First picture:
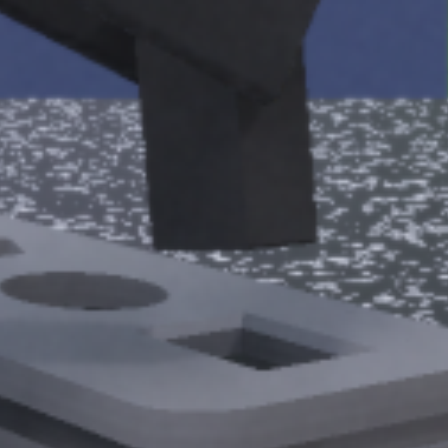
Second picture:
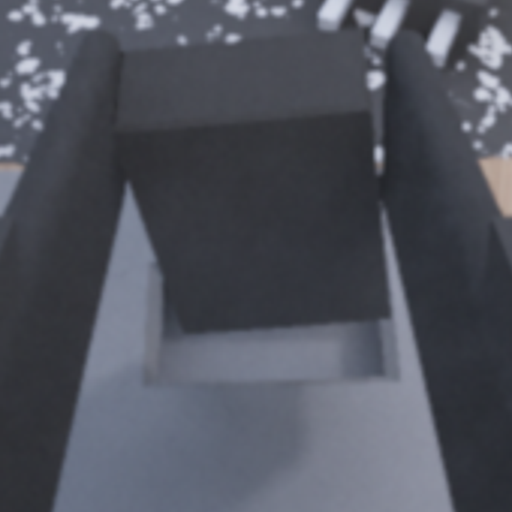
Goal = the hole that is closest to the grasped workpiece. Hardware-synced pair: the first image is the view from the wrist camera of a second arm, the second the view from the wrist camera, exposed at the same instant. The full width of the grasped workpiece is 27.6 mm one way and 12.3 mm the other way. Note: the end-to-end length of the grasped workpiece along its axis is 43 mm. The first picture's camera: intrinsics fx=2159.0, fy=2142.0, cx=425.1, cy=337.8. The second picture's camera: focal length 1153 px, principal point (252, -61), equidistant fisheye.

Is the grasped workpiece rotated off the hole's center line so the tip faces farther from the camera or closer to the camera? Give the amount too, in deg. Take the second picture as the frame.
1° closer

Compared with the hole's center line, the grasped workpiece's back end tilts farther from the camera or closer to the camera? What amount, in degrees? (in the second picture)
1° farther

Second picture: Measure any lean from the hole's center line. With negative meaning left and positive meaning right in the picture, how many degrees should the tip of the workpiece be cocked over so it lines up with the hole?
-8°

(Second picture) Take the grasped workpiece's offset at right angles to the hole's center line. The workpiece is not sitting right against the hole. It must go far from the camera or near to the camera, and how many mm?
Far from the camera, by 4.0 mm.

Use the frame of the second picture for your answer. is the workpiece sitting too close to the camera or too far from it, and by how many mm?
too close to the camera, 4.0 mm

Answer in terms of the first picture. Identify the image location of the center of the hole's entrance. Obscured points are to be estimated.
(252, 339)

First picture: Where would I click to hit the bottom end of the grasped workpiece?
(233, 247)

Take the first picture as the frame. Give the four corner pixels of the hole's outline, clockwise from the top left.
(147, 330), (240, 315), (361, 349), (265, 366)

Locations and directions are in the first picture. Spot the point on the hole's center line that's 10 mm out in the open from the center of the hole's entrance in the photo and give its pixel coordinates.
(250, 276)

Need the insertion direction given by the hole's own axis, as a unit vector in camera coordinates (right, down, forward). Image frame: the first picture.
[0.01, 0.98, 0.22]

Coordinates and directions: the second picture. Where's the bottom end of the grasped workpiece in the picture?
(286, 291)

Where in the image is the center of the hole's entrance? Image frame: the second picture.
(270, 321)

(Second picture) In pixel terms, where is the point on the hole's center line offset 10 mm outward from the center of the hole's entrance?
(271, 286)

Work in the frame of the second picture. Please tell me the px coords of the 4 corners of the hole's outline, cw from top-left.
(160, 272), (376, 269), (386, 370), (156, 374)

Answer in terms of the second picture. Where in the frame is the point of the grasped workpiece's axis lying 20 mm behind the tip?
(267, 204)

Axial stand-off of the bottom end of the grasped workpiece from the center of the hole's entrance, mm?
15.4 mm

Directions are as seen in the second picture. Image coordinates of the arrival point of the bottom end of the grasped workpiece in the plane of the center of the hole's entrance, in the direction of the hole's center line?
(284, 345)

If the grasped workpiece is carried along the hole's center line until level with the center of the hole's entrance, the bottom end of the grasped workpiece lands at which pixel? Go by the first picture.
(236, 345)

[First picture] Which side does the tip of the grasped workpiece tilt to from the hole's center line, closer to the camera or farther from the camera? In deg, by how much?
8° closer

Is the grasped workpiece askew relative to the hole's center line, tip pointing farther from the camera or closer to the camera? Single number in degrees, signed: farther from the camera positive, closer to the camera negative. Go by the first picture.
-8
